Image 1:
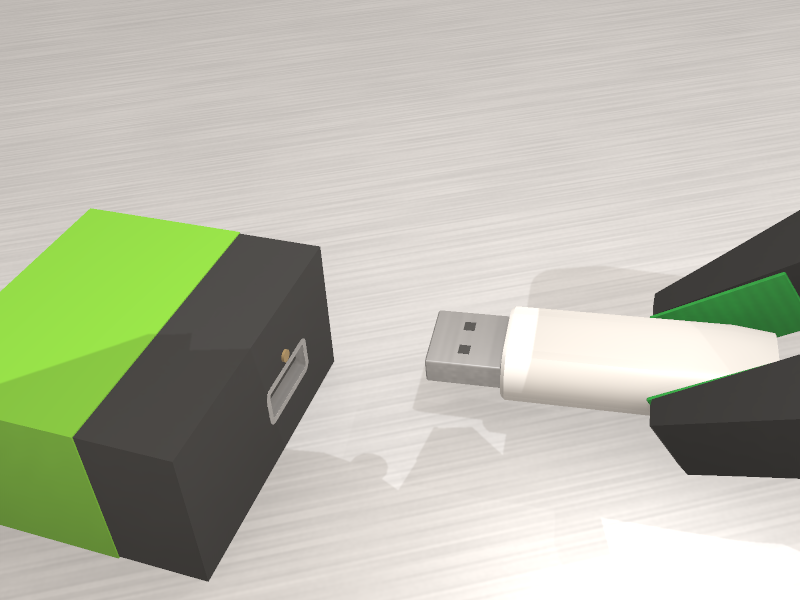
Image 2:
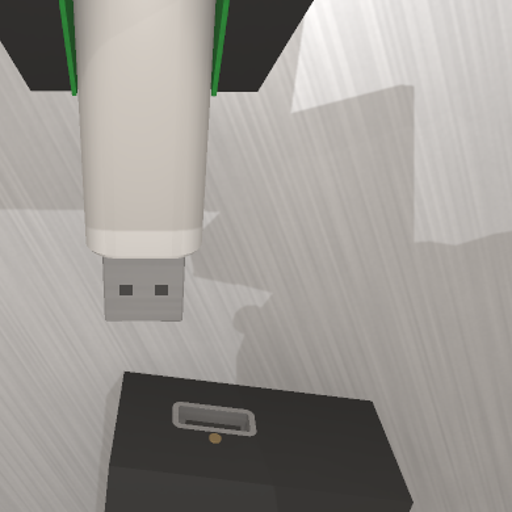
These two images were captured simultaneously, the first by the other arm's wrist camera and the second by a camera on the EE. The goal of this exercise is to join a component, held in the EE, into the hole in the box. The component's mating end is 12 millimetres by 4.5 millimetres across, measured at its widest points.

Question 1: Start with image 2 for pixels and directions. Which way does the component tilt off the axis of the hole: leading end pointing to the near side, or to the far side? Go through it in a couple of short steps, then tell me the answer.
If it were straight, the component would be seen about 59° from end-on
It's seen about 58° from end-on
Its back end leans 59 - 58 = 1° to the near side, so its leading end points to the far side
=> far side
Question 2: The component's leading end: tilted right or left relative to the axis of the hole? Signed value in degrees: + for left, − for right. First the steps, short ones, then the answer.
Leading end at (143, 314)
30 mm back along its center line: (144, 120)
If it were straight, that would be at (165, 120)
The difference has a component of 20.8 px left
At about 7.56 px/mm, that's 20.8 / 7.56 = 2.8 mm
Its back end leans asin(2.8 / 30) = 5° that way, so its leading end points right
=> -5
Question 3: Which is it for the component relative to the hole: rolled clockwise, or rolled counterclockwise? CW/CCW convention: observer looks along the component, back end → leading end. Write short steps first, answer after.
Across its leading end, its midline runs from (105, 314) to (181, 314)
Matched to the hole, that would run from (105, 312) to (181, 315)
So it's rolled about 4° counterclockwise
=> counterclockwise
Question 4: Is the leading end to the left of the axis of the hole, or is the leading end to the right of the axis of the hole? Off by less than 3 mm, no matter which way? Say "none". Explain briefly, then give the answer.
Leading end at (143, 314), hole at (213, 418)
Gap along the axis ≈ 19.2 mm
Pushed straight in, it lands at (132, 408)
Its miss has a component of 81.6 px left
Scale that way ≈ 5.78 px/mm
Offset = 81.6 / 5.78 = 14.1 mm
=> left
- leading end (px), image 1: (432, 344)
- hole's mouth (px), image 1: (288, 380)
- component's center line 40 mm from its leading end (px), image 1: (691, 369)
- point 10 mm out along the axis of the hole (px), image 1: (348, 392)
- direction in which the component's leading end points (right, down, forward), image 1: [-0.97, -0.08, 0.23]
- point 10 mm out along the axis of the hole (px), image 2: (223, 372)
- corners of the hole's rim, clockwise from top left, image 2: (178, 405), (248, 413), (250, 432), (178, 423)
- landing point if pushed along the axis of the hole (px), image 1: (322, 324)
